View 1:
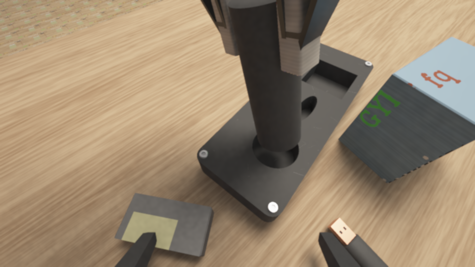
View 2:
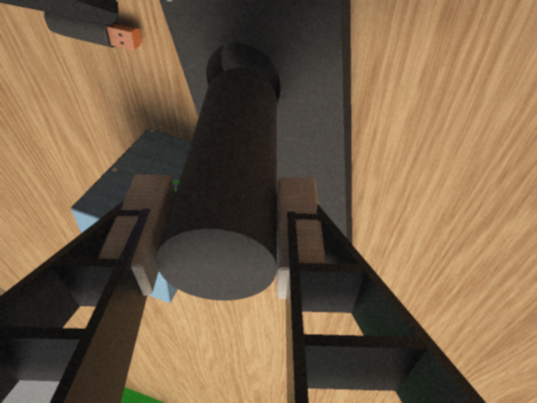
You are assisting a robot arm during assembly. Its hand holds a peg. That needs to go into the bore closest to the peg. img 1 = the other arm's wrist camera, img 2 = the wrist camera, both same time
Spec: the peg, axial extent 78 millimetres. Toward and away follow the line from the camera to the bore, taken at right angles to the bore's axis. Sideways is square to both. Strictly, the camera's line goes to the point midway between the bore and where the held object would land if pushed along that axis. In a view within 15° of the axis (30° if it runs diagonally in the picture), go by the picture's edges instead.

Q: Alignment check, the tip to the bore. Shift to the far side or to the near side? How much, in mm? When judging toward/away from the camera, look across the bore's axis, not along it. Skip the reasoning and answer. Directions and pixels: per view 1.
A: 4.4 mm to the near side
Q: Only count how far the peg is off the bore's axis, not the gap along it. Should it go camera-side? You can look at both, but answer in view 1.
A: Yes.
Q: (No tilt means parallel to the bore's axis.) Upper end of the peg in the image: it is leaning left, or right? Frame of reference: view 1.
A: left
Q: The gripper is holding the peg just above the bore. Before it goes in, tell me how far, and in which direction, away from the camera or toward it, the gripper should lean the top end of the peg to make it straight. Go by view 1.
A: 6 degrees, toward the camera
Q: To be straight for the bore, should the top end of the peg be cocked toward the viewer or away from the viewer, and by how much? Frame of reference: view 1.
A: Toward the viewer, 6°
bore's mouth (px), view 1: [275, 146]
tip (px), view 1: [278, 135]
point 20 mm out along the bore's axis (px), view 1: [280, 130]
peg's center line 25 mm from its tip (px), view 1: [275, 105]
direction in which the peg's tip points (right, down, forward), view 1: [0.22, 0.68, 0.70]
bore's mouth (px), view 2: [242, 83]
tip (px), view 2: [241, 103]
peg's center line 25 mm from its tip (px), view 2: [235, 139]
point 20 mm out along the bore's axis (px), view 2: [223, 109]
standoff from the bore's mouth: 8.0 mm
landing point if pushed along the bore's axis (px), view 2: [248, 93]
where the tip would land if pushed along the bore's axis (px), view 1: [276, 141]
